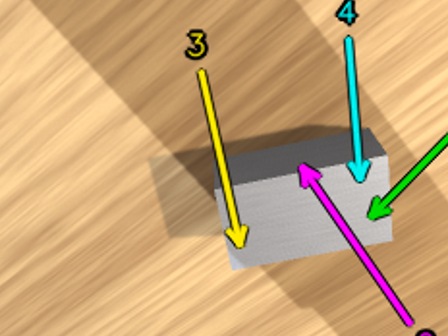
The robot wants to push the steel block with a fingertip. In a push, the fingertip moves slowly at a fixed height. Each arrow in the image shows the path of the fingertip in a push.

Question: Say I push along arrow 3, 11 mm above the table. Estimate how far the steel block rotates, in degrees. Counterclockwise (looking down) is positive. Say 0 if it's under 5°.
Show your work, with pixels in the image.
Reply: The push goes from (201, 72) to (239, 244).
In the image, it goes mostly down.
The center of mass is at (300, 199). Projected to the push's height, it's at (299, 195).
The push's line passes left of the center of mass.
Pushing down, left of the center of mass, turns it counterclockwise.
Answer: 51
